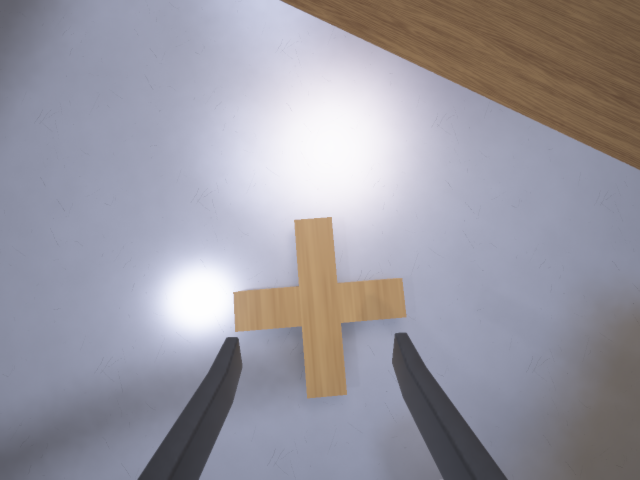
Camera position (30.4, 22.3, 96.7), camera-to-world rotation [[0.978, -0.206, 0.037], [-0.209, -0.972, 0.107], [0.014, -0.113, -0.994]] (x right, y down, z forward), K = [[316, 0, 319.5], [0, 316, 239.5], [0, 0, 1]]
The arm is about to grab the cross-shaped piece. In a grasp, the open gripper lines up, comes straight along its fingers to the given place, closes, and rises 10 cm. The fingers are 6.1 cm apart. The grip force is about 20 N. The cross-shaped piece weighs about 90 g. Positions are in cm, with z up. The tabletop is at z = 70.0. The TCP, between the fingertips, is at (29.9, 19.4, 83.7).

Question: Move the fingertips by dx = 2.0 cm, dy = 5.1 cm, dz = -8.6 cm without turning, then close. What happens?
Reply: The fingers miss it, and close on air.

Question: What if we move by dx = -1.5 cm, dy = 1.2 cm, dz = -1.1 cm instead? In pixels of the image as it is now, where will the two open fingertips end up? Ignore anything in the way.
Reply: (209, 326) and (348, 323)

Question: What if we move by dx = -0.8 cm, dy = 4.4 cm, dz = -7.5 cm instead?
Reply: (243, 258) and (337, 256)
